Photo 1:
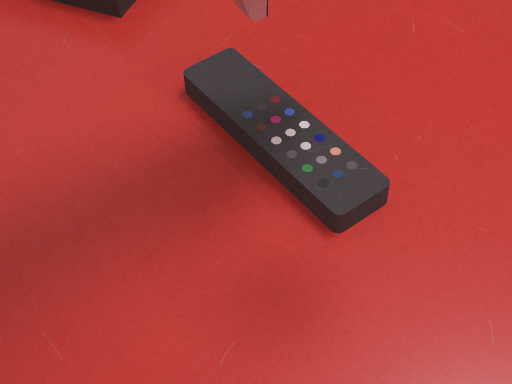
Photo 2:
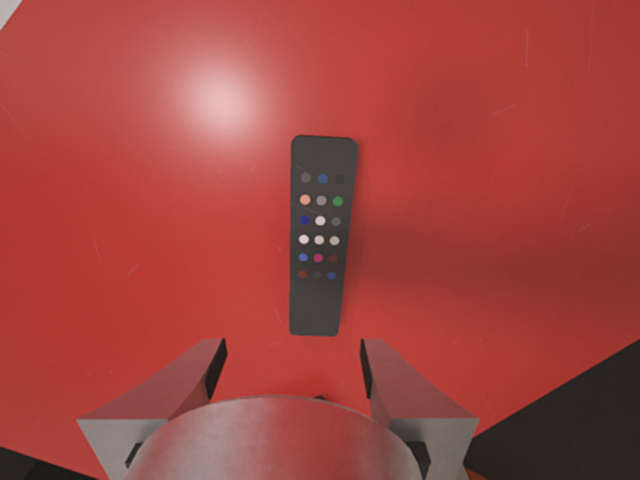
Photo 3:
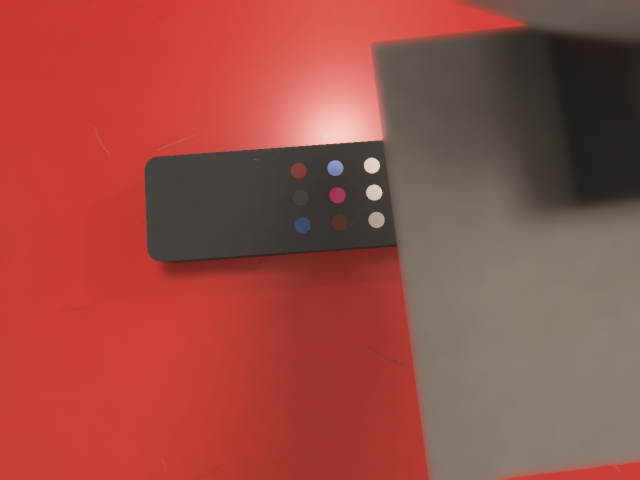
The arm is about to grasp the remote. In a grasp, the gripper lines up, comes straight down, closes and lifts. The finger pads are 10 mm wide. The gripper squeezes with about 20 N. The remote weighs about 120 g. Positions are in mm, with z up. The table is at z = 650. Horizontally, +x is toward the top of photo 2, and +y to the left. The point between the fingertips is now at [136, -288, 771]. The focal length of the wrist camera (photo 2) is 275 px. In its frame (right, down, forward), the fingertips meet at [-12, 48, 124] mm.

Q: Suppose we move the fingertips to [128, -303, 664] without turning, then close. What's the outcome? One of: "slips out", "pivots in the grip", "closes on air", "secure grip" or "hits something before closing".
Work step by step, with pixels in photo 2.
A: Open fingertips: [285, 251] and [358, 252]
Their height above the table: 14 mm
Way in: clear.
The fingers overlap it by 4 mm from their tips.
Width at the pads: 46 mm
Once gripped, the pads press on it head-on.
Weight: about 120 g
Center of mass: [318, 248], 1 mm horizontally from the middle of where it's gripped
The pads can hold that.
Answer: secure grip

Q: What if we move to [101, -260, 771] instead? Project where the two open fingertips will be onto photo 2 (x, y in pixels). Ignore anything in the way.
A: [179, 397] and [299, 397]

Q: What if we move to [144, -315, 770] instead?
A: [286, 328] and [421, 328]

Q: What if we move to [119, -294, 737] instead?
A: [258, 321] and [359, 321]
